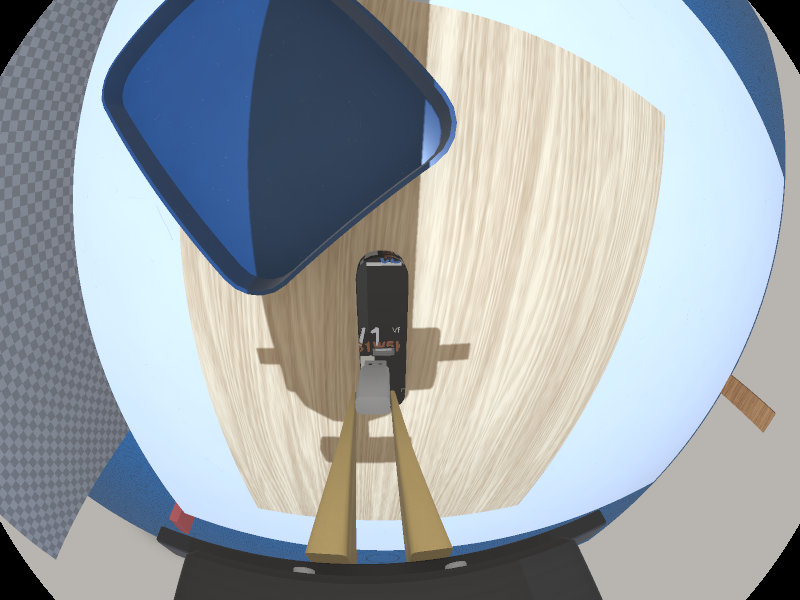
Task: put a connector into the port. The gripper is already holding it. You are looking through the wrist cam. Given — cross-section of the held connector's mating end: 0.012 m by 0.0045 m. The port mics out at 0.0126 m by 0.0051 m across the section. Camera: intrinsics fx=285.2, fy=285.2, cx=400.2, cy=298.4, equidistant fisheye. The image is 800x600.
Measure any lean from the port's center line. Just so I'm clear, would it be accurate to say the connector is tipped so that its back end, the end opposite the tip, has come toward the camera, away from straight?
Yes
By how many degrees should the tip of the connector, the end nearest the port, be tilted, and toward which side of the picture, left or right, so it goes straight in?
2° to the left
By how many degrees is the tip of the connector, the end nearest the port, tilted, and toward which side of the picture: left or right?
2° to the right
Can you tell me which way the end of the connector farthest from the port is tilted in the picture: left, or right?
Left
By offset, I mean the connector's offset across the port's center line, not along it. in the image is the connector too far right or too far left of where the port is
too far left
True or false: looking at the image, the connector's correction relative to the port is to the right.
True
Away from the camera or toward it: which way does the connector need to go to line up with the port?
toward
